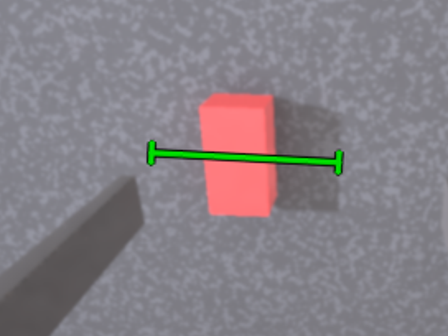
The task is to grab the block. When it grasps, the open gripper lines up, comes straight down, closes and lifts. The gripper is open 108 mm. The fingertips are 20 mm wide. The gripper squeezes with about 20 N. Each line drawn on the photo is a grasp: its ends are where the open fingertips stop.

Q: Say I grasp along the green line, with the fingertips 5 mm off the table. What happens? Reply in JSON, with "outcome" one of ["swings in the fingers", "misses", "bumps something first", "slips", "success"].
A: {"outcome": "success"}
